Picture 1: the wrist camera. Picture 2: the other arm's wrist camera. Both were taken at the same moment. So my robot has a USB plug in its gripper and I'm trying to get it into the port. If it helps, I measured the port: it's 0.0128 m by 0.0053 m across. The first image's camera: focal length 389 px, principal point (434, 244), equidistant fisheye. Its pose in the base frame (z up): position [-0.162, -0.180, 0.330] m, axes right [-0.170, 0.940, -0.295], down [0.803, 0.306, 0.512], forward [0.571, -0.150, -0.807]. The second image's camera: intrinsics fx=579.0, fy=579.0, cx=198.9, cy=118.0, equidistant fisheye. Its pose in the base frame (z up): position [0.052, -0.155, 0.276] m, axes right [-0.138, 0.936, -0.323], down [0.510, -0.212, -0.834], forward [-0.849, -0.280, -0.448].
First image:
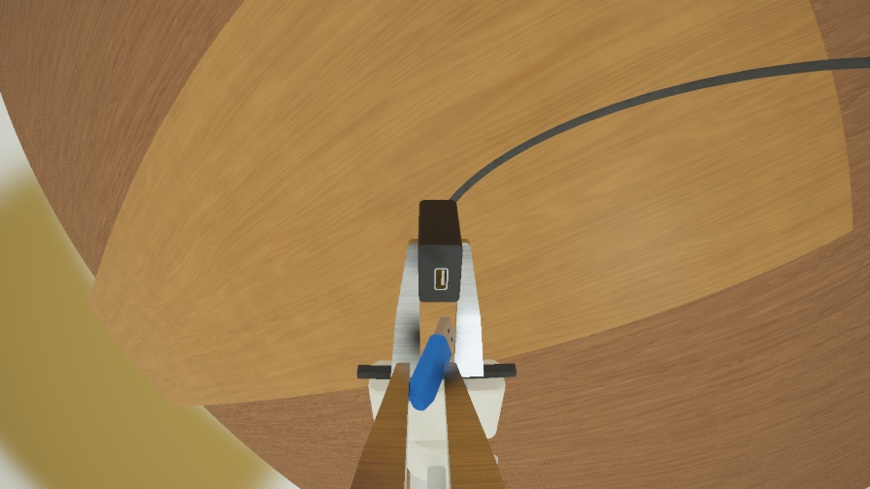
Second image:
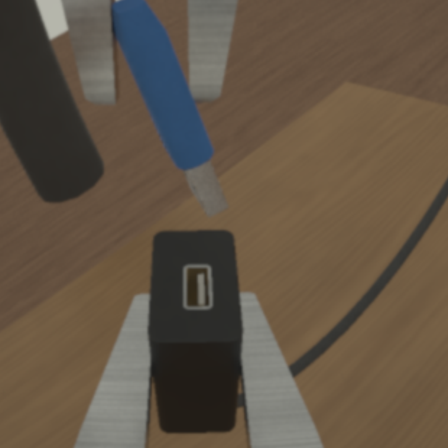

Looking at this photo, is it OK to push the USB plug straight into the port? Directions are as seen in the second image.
Not yet. Swing the USB plug's tail end 19° right, pivoting on its leading end. Twist it 18° clockwise, as seen from its tail end. Shift the USB plug 2.7 mm left and 2.6 mm farther from the camera. Then guide it straight in.
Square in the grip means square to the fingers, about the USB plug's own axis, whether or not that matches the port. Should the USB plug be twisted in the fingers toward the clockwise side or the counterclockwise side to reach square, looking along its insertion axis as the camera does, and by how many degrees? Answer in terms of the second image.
the clockwise side, 17 degrees
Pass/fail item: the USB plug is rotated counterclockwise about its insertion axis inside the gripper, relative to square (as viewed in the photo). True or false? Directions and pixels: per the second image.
True
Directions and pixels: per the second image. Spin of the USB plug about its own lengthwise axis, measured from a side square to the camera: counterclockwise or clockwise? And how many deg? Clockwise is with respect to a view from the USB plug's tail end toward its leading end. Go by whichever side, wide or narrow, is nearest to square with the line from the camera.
6° counterclockwise
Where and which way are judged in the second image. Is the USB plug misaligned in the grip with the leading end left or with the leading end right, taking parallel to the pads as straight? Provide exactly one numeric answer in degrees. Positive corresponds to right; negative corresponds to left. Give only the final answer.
19
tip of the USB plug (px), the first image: (449, 326)
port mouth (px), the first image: (441, 279)
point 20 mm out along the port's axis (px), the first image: (442, 307)
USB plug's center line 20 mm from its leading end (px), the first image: (435, 359)
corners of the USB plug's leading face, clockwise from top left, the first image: (440, 316), (450, 316), (457, 336), (447, 336)
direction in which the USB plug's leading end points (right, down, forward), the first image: [0.30, -0.52, 0.80]
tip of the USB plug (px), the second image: (209, 198)
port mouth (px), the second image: (197, 286)
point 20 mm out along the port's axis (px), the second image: (196, 223)
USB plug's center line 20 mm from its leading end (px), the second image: (174, 115)
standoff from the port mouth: 29.0 mm
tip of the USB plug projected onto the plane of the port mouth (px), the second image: (209, 294)
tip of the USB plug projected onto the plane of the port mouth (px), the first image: (446, 283)
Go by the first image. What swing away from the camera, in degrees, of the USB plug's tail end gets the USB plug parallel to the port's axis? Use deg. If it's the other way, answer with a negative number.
4
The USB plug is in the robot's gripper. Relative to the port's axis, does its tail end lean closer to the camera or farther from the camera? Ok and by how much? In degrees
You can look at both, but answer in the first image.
4° closer
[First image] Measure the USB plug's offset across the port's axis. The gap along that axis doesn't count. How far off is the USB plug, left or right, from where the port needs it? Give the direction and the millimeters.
2.4 mm right
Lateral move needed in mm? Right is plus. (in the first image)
-2.4 mm
